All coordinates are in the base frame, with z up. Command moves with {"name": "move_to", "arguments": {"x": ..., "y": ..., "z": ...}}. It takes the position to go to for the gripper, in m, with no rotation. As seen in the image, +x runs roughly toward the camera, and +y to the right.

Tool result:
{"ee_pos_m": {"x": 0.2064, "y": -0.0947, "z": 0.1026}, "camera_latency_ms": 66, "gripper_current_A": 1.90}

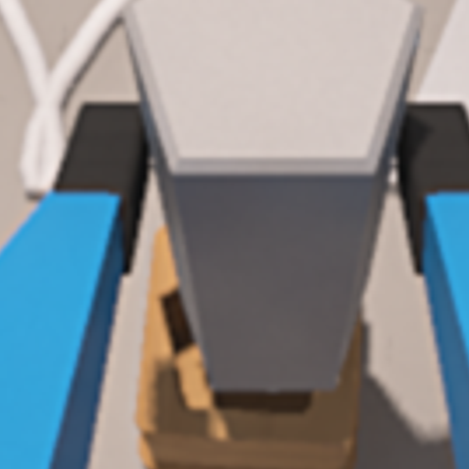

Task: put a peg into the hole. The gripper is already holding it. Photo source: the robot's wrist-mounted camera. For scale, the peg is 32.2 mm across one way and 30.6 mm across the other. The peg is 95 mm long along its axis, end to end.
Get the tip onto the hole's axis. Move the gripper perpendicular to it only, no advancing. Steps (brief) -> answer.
Now at {"x": 0.2064, "y": -0.0947, "z": 0.1026}
Move by {"x": 0.0014, "y": -0.0038, "z": 0.0000}
x: 0.2064 + 0.0014 = 0.2078
y: -0.0947 - 0.0038 = -0.0985
z: 0.1026 + 0.0000 = 0.1026
=> {"name": "move_to", "arguments": {"x": 0.2078, "y": -0.0985, "z": 0.1026}}
